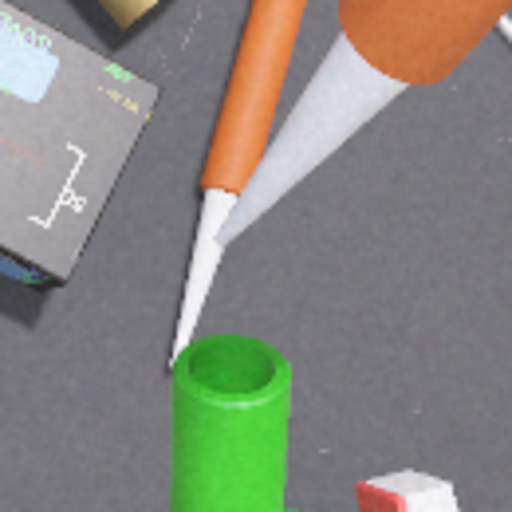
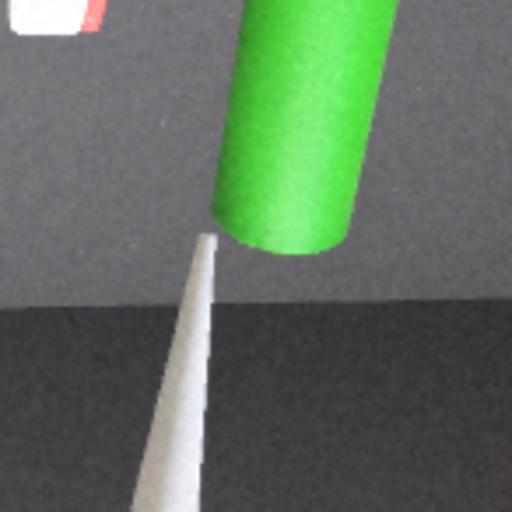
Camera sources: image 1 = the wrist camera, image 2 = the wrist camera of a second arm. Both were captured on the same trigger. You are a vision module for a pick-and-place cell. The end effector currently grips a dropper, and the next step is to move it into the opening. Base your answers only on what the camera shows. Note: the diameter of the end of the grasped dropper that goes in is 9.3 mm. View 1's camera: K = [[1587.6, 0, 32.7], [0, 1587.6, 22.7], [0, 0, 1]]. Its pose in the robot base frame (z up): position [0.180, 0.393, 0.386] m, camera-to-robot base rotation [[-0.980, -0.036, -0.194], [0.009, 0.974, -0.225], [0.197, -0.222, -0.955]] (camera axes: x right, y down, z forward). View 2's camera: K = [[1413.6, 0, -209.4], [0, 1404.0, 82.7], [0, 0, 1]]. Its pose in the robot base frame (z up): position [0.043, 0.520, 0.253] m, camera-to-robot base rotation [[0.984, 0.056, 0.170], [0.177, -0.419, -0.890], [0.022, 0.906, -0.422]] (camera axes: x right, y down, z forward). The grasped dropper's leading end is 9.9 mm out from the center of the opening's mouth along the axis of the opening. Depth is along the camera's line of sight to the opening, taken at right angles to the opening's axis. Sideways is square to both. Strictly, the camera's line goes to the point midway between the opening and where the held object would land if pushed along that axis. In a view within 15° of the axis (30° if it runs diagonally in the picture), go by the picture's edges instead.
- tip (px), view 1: (220, 240)
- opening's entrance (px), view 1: (231, 367)
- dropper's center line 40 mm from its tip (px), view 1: (374, 58)
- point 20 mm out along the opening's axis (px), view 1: (237, 221)
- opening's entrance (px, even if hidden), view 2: (277, 218)
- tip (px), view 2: (207, 234)
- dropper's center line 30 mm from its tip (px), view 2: (167, 491)
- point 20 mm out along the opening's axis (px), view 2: (249, 366)
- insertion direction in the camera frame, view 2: [-0.01, -0.88, -0.47]
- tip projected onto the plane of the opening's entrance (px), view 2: (219, 161)
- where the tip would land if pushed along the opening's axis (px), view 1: (218, 308)
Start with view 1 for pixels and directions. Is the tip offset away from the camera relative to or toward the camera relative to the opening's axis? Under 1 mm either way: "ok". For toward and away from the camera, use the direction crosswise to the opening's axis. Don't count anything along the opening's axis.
away
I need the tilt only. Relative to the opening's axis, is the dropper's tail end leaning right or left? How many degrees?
right, 22.1°
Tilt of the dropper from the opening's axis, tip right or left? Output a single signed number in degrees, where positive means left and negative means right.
22.1
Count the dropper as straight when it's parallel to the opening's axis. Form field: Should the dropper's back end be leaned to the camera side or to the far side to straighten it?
The back end should be leaned 26.3° to the far side.
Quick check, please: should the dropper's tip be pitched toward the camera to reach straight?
Yes
